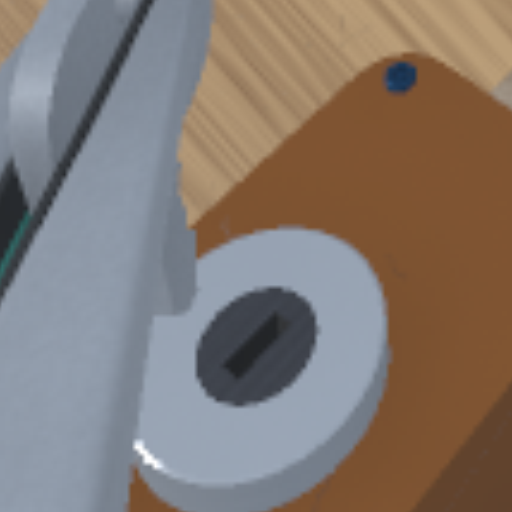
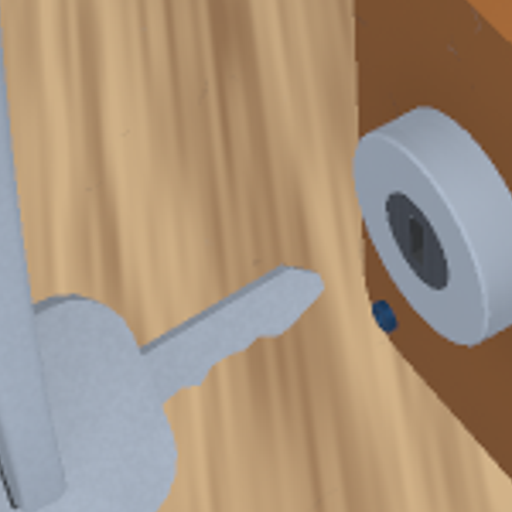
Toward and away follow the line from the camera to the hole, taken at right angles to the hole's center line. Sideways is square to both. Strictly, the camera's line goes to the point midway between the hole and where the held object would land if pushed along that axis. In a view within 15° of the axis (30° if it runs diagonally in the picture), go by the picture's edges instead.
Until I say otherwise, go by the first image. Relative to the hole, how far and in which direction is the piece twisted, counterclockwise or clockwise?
It's twisted 31° counterclockwise.

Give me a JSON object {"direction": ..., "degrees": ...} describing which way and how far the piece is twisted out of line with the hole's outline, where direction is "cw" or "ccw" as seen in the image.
{"direction": "ccw", "degrees": 31}

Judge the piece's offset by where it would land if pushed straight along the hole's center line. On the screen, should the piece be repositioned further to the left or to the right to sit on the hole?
It should be repositioned further to the right.

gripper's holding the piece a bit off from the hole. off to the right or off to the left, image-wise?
to the left

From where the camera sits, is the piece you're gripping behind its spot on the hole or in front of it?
In front

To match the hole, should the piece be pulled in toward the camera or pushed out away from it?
Pushed out

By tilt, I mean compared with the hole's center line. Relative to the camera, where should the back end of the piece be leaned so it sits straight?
Toward the camera

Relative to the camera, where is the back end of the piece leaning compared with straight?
Away from the camera
